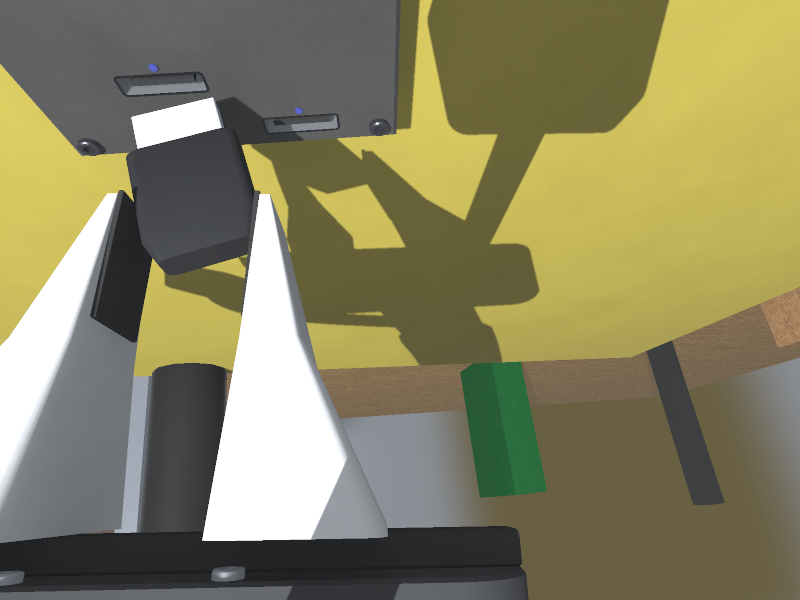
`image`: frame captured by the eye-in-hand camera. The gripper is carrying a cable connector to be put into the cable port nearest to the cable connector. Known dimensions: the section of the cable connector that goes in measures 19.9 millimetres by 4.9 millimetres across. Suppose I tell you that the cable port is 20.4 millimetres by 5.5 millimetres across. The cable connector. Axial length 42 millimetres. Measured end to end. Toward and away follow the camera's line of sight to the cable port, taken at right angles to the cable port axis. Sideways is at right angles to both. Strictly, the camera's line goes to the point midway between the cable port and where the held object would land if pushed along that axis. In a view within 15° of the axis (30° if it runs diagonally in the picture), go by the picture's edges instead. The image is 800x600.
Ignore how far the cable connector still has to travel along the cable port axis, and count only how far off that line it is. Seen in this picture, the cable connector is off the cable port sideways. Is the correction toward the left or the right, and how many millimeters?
Toward the left, 3.6 mm
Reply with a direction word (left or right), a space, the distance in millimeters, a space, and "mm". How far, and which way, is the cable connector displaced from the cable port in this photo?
right 3.6 mm
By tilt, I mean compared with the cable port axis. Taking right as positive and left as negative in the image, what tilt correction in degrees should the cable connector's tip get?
12°
